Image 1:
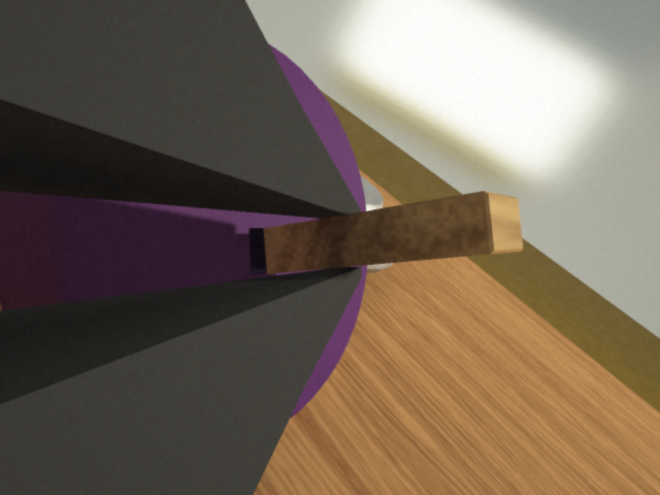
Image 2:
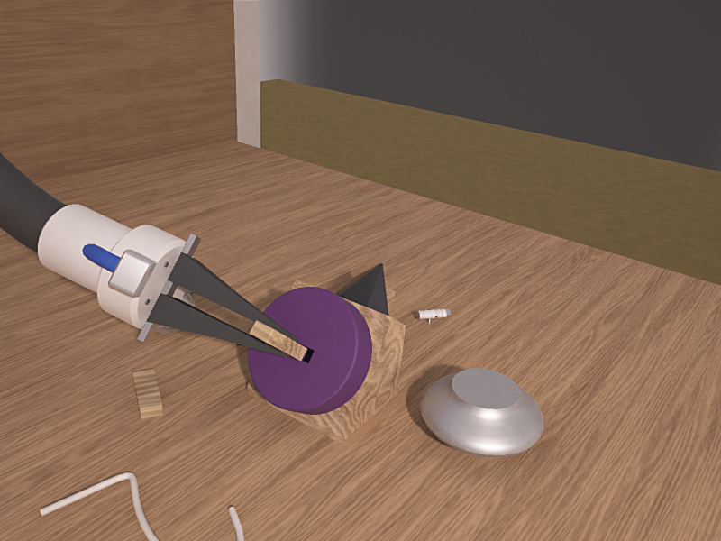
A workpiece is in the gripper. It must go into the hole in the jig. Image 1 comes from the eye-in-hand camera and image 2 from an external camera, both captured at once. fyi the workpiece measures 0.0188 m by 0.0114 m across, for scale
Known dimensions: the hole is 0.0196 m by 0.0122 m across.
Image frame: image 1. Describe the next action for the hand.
Tilt the workpiece's tail end 5° toward the bottom of the picture, pivoting on its leading end. Move the workpiece 2 mm away from the viewer. Then push it straight in.
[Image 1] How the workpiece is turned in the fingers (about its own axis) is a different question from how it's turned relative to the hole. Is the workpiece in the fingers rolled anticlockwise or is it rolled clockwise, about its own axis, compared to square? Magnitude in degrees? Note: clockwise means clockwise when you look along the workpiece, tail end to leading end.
0°
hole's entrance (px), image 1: (275, 249)
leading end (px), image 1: (289, 250)
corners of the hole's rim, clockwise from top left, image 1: (248, 228), (298, 226), (299, 268), (250, 275)
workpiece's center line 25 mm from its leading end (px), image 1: (368, 240)
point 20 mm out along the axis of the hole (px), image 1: (334, 248)
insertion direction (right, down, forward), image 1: [-0.80, 0.01, 0.60]
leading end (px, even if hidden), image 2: (296, 350)
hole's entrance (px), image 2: (302, 353)
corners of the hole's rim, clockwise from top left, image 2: (296, 342), (314, 350), (308, 363), (290, 355)
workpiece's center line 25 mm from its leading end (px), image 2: (281, 342)
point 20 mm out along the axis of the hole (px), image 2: (290, 348)
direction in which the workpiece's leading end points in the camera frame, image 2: [0.39, 0.37, 0.84]
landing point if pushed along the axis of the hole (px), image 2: (300, 352)
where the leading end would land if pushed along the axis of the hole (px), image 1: (269, 250)
